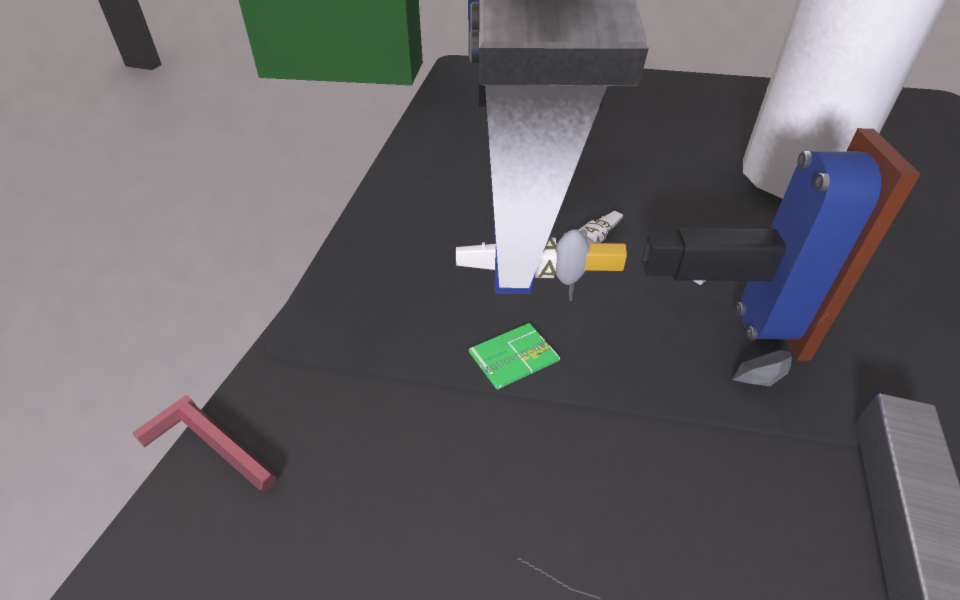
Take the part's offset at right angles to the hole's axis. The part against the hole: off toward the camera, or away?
toward the camera

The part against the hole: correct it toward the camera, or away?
away

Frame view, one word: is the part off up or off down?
down
